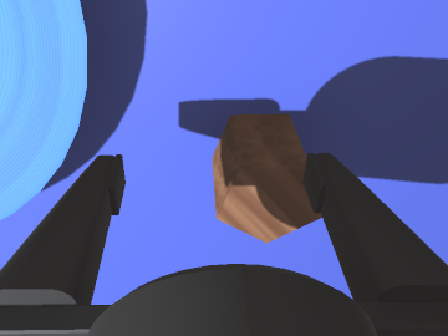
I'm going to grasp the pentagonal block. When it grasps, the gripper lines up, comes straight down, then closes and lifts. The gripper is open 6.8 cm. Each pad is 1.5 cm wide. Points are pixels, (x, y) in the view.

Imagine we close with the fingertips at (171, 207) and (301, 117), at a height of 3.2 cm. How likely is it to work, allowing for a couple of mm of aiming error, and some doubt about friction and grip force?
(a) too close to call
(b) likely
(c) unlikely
c
